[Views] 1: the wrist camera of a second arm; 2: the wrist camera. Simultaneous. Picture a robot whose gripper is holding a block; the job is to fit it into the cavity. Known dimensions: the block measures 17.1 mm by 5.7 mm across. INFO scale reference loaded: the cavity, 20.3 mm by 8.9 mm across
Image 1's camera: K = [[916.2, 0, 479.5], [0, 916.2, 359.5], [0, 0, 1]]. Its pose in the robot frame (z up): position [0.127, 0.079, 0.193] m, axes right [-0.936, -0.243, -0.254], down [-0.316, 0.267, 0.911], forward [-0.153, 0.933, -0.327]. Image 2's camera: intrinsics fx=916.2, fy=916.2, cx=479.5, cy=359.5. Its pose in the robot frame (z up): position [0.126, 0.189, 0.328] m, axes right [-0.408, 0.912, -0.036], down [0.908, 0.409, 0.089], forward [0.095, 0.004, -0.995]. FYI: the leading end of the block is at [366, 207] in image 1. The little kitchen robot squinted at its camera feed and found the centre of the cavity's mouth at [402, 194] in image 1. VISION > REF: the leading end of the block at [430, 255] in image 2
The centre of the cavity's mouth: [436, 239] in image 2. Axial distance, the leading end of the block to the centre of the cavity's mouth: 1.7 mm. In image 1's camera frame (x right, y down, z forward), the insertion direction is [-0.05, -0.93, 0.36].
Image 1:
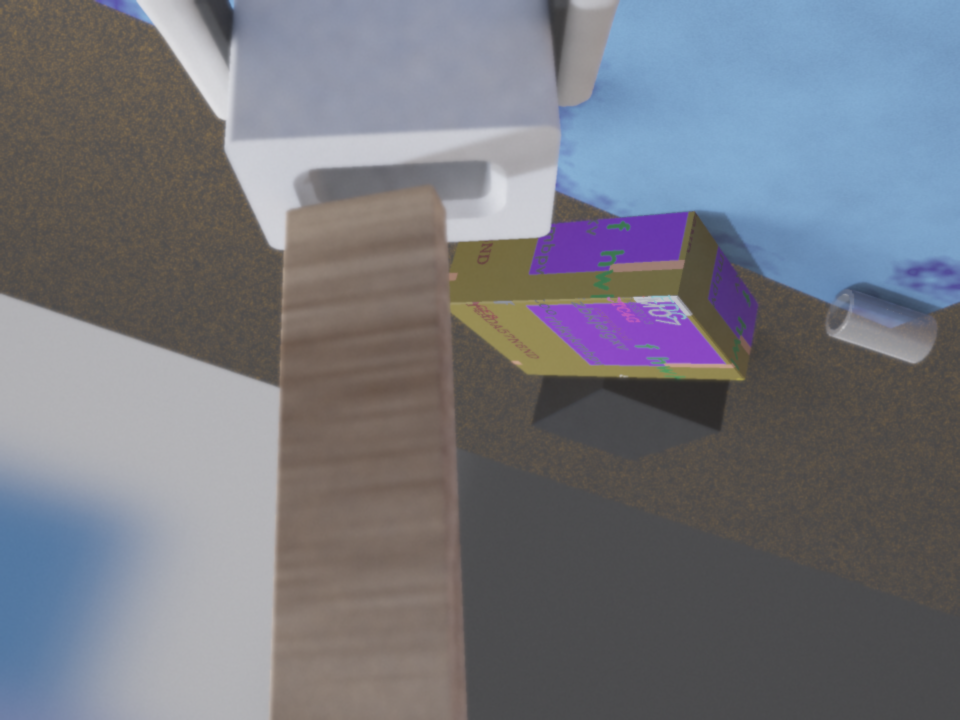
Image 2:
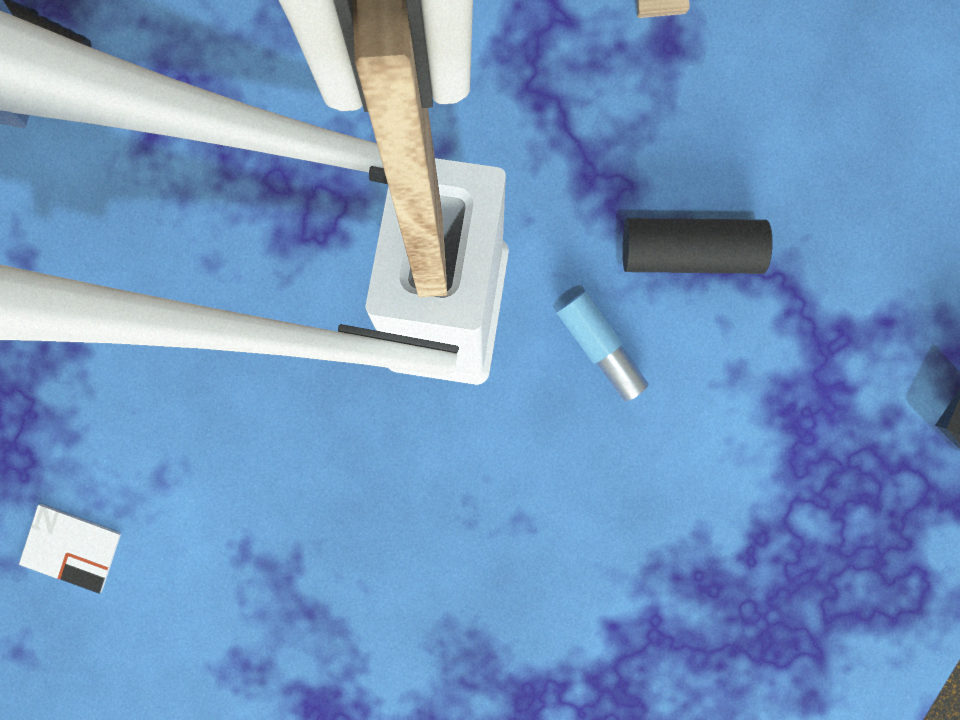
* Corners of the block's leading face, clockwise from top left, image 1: [290, 208], [429, 183], [441, 206], [307, 228]
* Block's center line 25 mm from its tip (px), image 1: [367, 421]
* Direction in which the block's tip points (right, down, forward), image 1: [-0.05, -0.93, 0.36]
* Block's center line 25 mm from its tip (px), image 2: [421, 207]
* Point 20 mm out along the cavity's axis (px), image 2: [430, 201]
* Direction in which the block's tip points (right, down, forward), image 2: [0.01, 0.21, 0.98]
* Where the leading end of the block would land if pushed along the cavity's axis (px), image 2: [431, 258]
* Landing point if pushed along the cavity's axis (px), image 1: [366, 193]

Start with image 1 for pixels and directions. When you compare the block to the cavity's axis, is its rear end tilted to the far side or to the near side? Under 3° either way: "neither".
neither

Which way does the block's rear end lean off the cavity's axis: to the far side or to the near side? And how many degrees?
0.0°

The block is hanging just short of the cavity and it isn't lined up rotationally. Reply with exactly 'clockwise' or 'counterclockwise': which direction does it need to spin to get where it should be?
clockwise

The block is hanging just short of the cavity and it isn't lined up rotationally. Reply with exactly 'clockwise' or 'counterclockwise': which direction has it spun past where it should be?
counterclockwise

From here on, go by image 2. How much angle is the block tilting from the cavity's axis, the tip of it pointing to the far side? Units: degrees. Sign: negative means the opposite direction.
0.0

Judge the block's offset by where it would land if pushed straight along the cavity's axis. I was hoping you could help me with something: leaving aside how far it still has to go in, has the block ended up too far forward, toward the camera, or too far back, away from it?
forward

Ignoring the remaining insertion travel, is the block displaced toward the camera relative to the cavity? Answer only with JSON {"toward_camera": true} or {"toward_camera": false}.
{"toward_camera": true}
